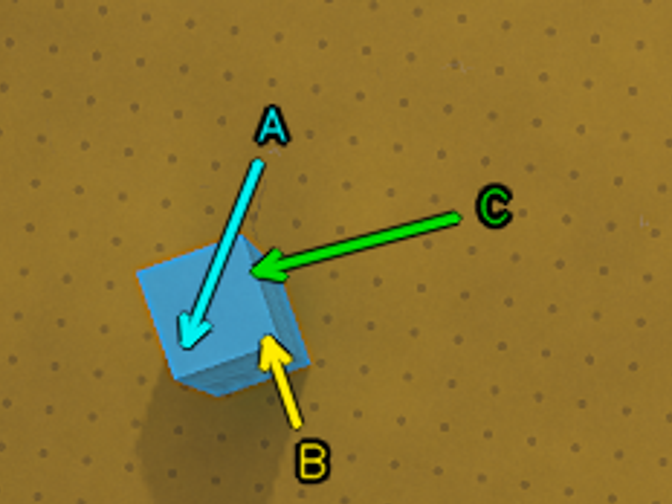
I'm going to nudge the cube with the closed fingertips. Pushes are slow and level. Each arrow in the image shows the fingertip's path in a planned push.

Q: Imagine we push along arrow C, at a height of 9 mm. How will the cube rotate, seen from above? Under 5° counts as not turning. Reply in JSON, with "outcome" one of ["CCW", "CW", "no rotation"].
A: {"outcome": "CCW"}
